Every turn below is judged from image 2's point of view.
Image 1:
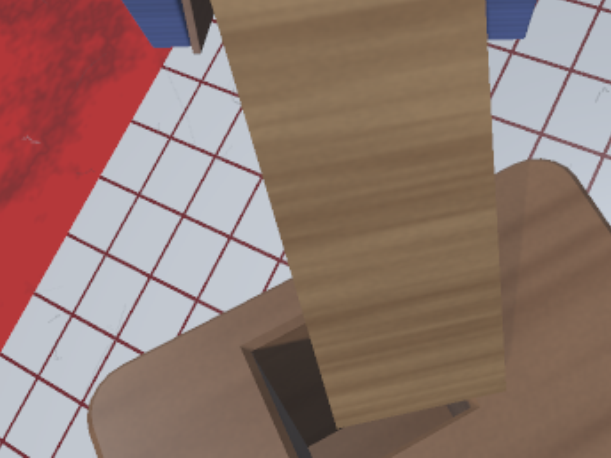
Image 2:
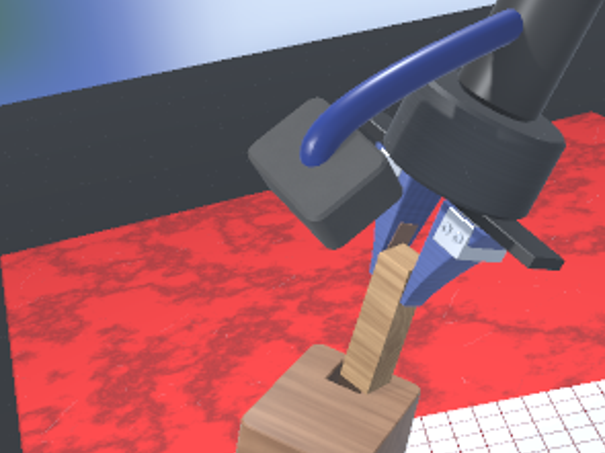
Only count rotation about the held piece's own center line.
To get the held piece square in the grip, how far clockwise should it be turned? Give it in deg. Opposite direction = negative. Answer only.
11.8
